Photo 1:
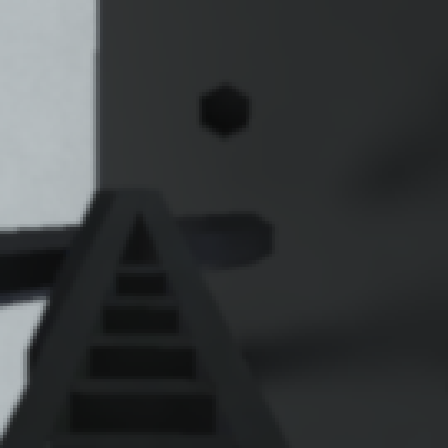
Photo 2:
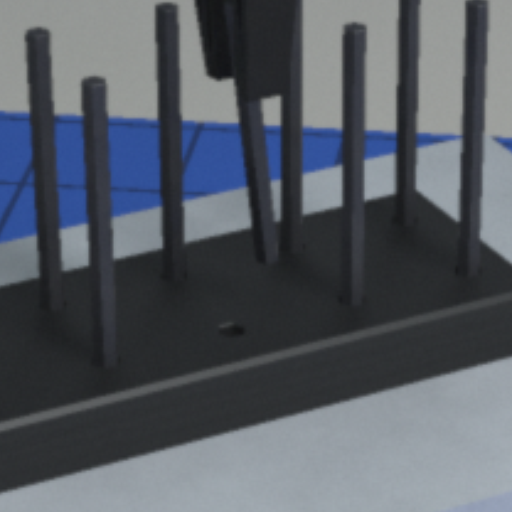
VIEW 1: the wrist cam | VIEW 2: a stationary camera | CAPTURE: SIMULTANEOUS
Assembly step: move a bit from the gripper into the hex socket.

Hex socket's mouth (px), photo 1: (226, 111)
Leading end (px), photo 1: (252, 238)
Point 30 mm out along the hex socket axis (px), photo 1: (199, 170)
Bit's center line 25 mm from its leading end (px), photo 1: (173, 247)
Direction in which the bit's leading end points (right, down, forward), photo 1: [0.28, -0.01, 0.96]
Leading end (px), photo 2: (267, 257)
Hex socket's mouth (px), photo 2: (231, 329)
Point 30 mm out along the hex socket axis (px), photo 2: (229, 202)
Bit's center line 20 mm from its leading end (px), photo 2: (259, 187)
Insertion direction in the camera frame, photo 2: [0.01, 0.85, 0.52]
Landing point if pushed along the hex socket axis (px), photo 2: (267, 310)
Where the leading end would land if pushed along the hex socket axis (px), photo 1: (260, 209)
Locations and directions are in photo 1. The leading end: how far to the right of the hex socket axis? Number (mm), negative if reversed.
3.7
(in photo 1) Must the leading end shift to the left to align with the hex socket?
Yes
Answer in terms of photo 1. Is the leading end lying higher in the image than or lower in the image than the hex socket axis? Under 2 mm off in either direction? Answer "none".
Lower
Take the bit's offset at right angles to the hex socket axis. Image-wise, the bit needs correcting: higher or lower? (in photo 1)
Higher
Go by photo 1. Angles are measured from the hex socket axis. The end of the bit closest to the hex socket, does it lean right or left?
It leans right.
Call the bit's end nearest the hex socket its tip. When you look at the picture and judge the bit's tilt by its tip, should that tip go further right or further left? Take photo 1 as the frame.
The tip should go further left.
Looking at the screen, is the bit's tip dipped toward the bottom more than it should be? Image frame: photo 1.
Yes
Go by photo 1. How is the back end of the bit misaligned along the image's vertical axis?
Tilted up
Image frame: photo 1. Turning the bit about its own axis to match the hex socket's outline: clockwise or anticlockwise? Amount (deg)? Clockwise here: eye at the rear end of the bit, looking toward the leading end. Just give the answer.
1° clockwise
